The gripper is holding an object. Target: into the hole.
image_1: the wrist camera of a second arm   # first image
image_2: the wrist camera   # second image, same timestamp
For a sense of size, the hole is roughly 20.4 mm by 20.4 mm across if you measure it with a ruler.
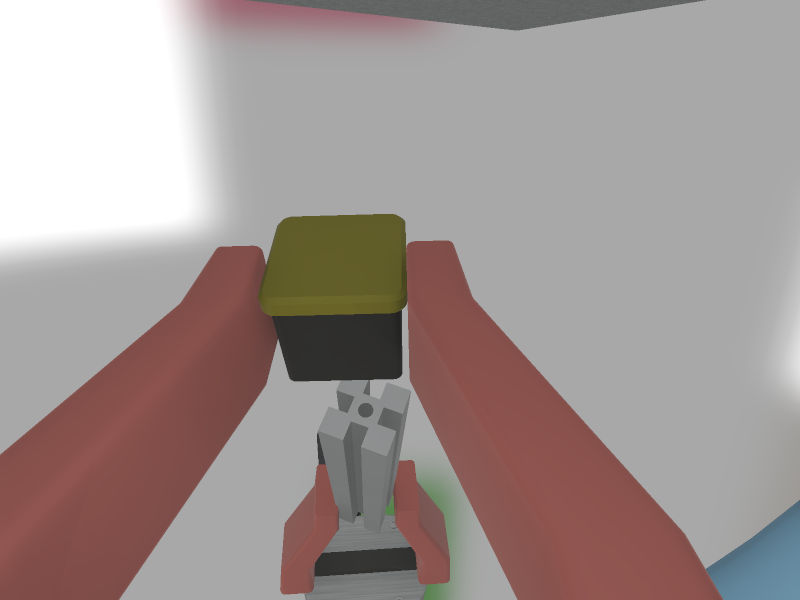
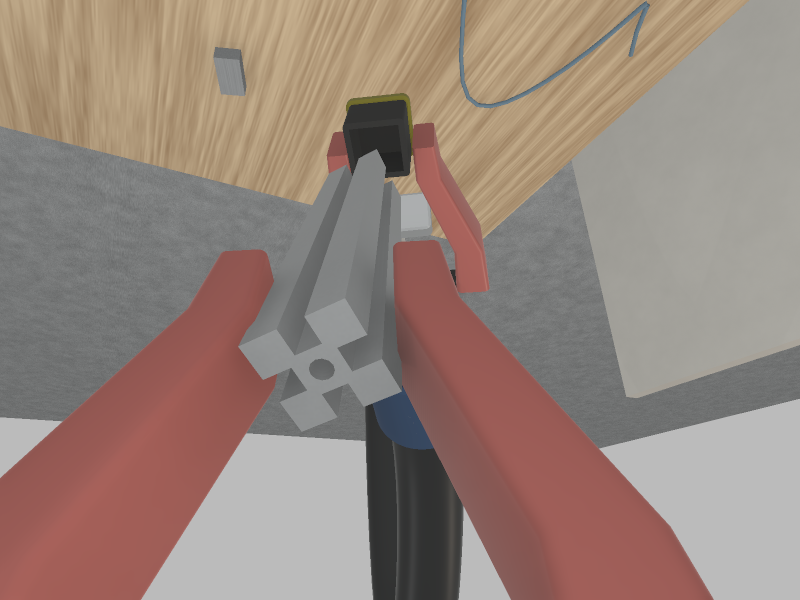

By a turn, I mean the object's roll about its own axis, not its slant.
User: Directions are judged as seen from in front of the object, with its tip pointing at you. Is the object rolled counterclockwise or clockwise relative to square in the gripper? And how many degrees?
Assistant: 23 degrees clockwise
